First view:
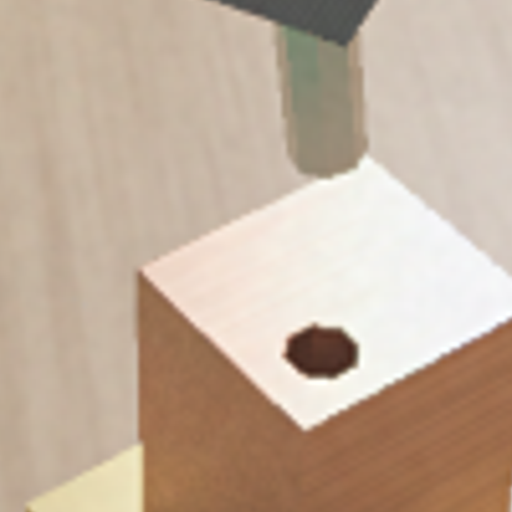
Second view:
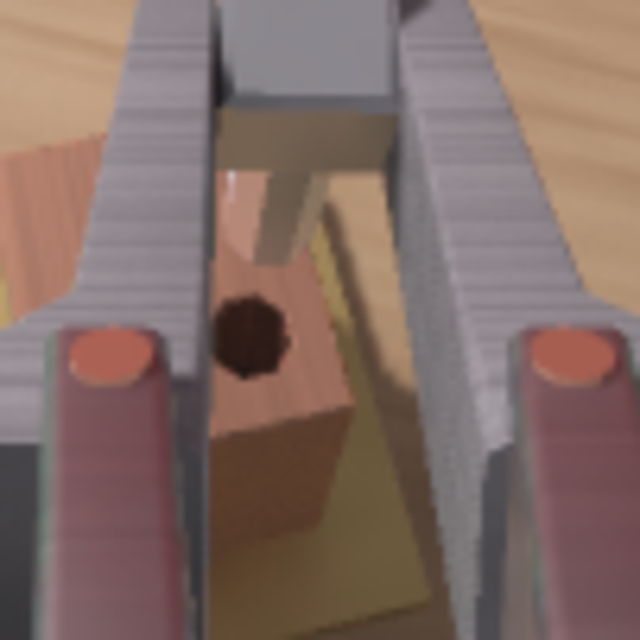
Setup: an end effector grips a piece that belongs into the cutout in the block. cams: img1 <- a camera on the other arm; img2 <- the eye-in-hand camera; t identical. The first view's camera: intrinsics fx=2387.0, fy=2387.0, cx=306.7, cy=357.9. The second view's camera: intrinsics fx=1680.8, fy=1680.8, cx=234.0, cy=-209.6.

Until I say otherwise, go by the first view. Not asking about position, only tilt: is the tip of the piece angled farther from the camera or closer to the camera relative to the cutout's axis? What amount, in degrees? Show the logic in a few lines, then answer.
If it were straight, the piece would be seen about 50° from end-on
It's seen about 47° from end-on
Its rear end leans 50 - 47 = 3° closer to the camera, so its tip points farther from the camera
Final answer: 3° farther
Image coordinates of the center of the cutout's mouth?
(322, 351)
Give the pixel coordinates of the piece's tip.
(327, 156)
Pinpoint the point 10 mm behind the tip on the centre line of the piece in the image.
(322, 97)
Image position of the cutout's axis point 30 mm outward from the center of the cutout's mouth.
(330, 188)
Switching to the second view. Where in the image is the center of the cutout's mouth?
(250, 335)
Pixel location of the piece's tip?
(268, 223)
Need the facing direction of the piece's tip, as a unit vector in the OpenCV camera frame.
[-0.05, 0.52, 0.85]
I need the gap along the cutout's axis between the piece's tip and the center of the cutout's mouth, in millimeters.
35.9
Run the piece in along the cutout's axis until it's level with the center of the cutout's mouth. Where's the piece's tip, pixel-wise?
(252, 341)
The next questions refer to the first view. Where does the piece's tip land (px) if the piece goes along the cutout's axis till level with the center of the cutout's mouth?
(317, 354)
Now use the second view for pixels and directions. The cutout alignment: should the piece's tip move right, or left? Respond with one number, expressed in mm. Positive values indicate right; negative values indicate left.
-0.4
